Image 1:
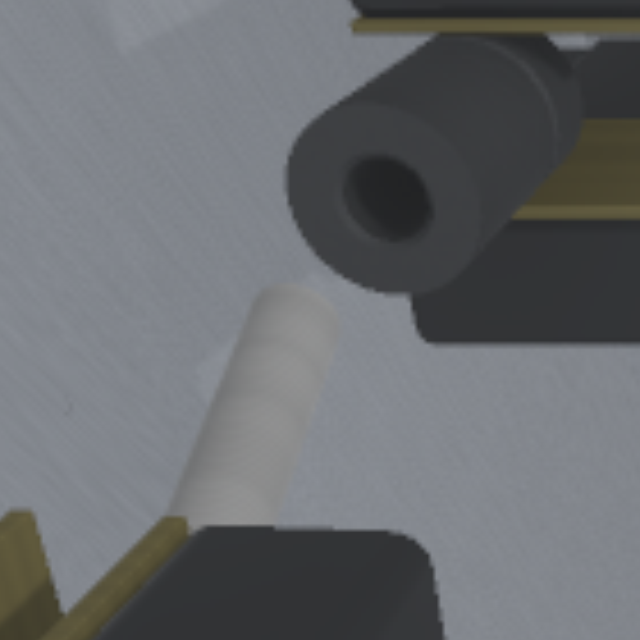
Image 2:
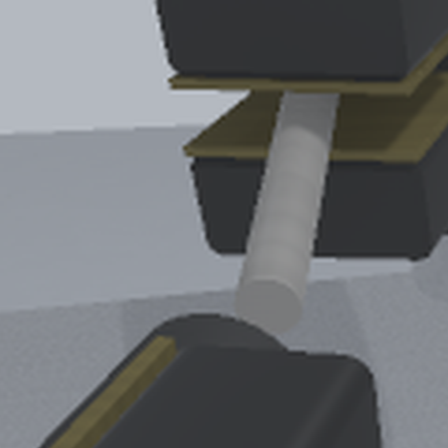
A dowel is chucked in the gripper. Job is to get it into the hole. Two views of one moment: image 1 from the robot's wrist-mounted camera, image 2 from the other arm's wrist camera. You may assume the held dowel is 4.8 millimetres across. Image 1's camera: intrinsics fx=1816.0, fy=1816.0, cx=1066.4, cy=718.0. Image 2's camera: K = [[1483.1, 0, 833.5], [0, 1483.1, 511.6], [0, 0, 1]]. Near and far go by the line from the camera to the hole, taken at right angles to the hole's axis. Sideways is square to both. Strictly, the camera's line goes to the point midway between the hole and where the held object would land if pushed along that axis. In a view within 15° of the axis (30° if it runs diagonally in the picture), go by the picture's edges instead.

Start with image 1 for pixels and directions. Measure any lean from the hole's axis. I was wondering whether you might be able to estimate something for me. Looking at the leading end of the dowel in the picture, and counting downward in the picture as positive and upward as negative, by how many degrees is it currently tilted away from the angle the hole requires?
-12°
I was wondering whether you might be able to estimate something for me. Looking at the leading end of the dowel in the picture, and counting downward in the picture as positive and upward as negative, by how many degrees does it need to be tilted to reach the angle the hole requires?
+12°
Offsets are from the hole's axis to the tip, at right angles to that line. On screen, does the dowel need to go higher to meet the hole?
Yes
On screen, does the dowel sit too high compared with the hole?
No
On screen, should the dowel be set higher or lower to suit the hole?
higher
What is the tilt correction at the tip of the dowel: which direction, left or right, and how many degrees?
Right, 6°
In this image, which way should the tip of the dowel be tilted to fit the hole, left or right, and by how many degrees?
Right, 6 degrees
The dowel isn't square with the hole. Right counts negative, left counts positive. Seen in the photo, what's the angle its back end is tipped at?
-6°
